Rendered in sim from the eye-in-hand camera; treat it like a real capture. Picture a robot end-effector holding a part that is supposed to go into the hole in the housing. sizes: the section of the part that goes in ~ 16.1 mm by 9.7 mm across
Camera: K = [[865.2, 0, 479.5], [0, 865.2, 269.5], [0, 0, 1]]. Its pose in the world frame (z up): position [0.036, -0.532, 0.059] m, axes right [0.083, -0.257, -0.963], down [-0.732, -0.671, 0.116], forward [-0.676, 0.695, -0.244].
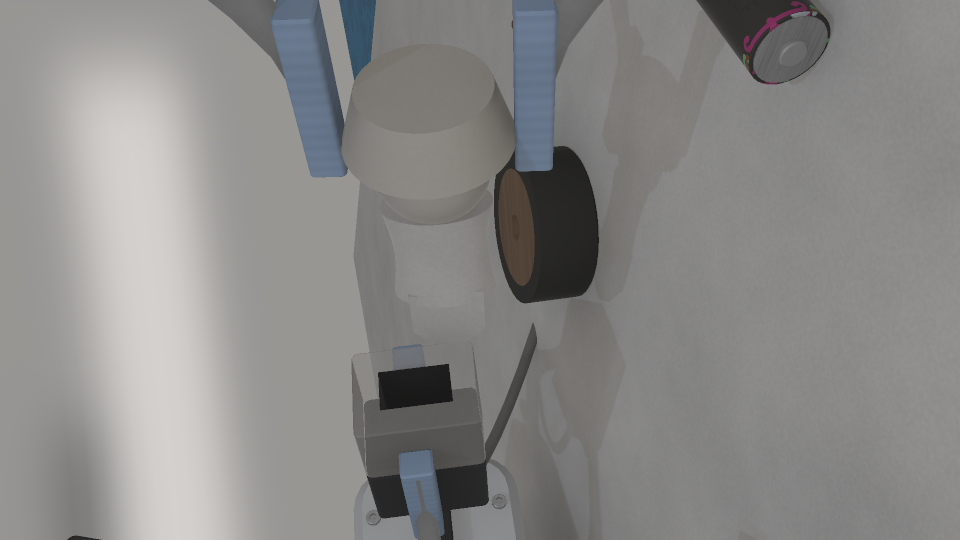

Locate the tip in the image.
x=451, y=335

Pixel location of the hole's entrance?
x=414, y=386

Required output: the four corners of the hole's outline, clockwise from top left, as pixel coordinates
x=377, y=372, x=448, y=363, x=453, y=401, x=379, y=410

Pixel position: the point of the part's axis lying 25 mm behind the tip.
x=443, y=267

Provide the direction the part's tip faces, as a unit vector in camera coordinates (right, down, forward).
[0.04, 0.64, 0.77]

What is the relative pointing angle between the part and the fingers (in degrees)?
0.0

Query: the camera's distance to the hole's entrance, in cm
20.4 cm

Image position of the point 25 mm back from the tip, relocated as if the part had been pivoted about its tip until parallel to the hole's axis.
x=443, y=267

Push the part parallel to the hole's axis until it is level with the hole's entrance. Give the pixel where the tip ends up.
x=452, y=348

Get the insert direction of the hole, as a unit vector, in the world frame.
[-0.98, 0.09, -0.15]

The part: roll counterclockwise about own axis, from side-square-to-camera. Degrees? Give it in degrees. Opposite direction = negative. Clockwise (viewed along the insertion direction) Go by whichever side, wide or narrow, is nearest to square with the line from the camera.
-2.4

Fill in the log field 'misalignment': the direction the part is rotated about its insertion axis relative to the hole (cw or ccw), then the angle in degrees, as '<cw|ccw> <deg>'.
cw 2.7

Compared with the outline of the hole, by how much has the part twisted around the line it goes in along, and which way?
Clockwise, 2.7°.

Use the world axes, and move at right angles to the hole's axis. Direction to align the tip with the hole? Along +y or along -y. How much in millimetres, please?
7.8 mm -y

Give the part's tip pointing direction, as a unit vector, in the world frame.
[-0.98, 0.09, -0.15]

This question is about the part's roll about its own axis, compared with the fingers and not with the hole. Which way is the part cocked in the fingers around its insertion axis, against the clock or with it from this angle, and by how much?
Against the clock, 4.1°

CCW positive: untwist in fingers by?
-4.1°

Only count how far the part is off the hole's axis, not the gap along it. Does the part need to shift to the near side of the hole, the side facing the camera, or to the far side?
near

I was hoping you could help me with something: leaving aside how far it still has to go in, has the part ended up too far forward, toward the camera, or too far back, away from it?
back

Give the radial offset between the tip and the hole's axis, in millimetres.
13.6
